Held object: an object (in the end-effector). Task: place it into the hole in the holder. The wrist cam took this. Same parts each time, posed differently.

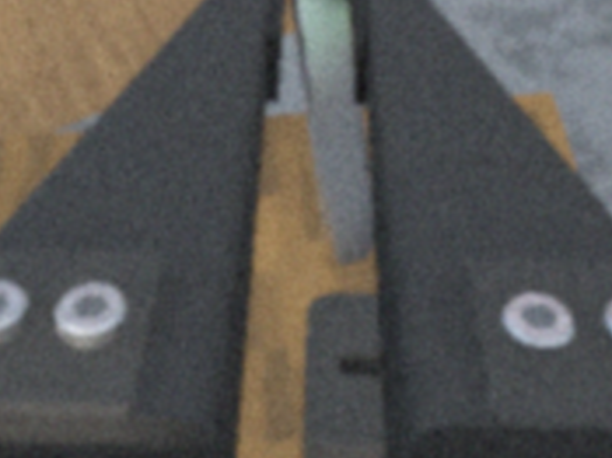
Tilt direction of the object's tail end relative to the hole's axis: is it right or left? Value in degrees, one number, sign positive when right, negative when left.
-7
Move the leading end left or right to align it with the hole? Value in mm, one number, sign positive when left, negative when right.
-3.9
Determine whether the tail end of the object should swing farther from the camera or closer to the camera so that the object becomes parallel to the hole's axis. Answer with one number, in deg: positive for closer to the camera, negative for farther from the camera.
-2
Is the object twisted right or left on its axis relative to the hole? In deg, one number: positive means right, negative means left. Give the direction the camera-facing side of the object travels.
21
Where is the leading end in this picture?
[353, 258]

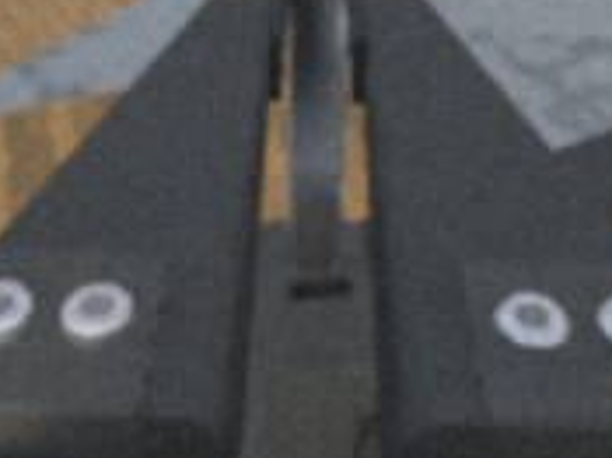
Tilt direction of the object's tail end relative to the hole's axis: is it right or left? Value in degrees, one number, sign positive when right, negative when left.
0
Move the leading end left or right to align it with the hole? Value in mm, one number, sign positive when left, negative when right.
-1.2
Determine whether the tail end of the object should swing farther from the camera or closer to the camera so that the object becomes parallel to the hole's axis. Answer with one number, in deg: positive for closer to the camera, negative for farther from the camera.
0
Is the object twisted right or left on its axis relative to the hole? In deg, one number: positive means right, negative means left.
-13
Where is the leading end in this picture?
[314, 266]
